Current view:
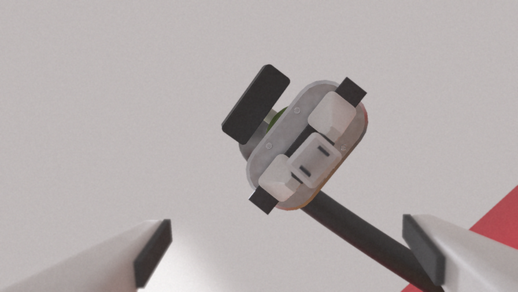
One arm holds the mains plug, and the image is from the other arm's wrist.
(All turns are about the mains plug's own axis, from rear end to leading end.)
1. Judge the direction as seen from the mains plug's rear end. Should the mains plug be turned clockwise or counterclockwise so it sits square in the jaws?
clockwise
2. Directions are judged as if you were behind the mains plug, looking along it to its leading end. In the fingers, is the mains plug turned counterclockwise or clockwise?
counterclockwise
